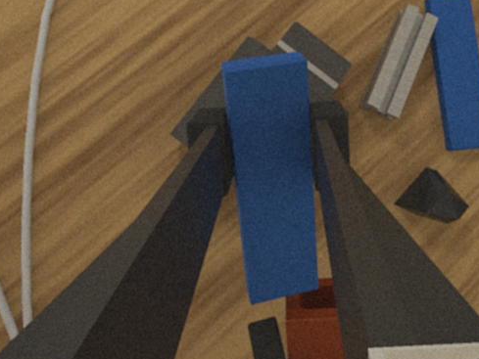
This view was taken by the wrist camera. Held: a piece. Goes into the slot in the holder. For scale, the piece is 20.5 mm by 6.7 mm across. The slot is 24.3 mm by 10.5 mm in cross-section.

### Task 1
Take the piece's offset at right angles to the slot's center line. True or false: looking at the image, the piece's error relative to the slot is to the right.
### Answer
False
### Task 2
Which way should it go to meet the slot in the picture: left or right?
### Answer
Right
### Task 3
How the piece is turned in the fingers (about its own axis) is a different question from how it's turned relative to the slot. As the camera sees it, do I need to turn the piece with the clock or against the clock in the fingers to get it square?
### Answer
with
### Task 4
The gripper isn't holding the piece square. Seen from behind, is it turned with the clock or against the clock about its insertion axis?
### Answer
It's turned against the clock.
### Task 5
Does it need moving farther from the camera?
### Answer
Yes.
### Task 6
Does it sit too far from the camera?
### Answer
No.
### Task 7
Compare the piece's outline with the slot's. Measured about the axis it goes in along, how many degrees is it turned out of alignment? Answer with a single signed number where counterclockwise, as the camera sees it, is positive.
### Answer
+14 degrees
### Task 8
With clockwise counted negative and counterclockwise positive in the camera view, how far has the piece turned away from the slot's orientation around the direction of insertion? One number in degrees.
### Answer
+14°
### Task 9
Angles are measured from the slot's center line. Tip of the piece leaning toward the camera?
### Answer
No
